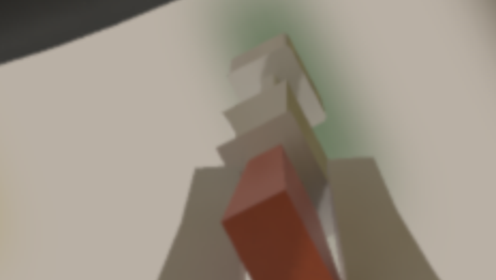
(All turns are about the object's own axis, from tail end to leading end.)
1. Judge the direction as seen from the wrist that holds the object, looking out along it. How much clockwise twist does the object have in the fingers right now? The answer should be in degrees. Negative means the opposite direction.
-23

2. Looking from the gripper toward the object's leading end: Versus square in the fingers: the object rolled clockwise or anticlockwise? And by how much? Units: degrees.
Anticlockwise, 23 deg

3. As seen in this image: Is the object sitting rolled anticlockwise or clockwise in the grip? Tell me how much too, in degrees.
Anticlockwise, 23 deg
